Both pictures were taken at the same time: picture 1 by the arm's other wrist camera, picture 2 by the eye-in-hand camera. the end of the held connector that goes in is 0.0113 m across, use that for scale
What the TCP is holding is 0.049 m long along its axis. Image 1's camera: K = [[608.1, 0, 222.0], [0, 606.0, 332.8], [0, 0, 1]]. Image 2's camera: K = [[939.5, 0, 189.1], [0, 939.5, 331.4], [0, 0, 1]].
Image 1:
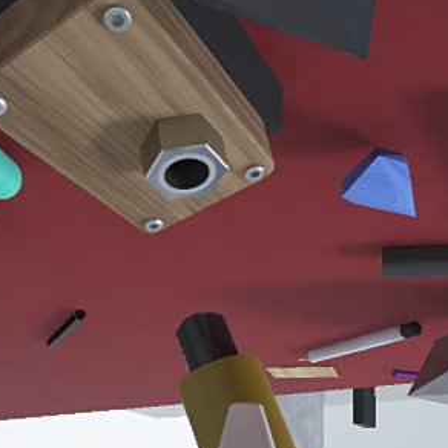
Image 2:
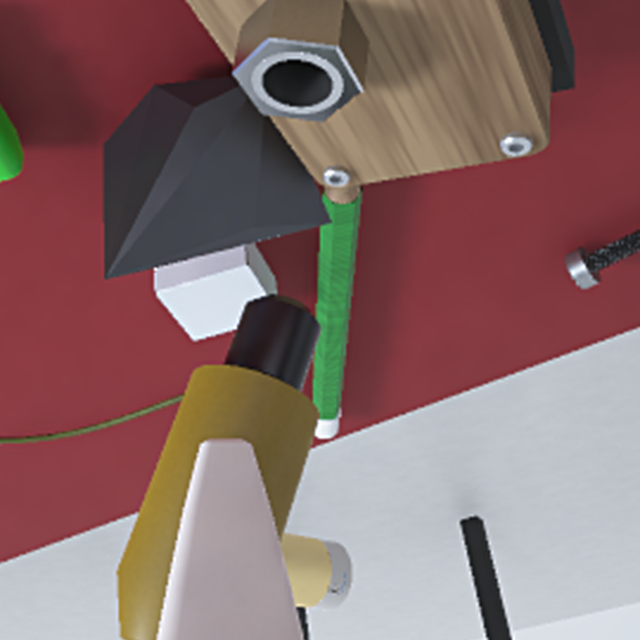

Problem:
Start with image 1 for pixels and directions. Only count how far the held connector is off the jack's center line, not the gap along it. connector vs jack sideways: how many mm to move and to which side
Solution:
3.3 mm, right
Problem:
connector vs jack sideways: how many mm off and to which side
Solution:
3.3 mm, left
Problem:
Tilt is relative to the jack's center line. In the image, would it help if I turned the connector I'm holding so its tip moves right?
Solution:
Yes
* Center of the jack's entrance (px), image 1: x=186, y=174
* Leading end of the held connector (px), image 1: x=198, y=320
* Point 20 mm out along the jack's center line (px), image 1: x=198, y=240
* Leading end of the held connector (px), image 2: x=286, y=309
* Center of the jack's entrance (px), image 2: x=297, y=83
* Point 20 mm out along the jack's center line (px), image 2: x=281, y=188
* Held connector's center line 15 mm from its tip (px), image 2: x=252, y=403
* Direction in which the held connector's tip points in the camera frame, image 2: [0.34, -0.86, 0.38]
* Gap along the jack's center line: 40.4 mm
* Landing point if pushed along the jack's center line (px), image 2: x=317, y=83
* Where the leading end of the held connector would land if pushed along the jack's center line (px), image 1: x=174, y=177
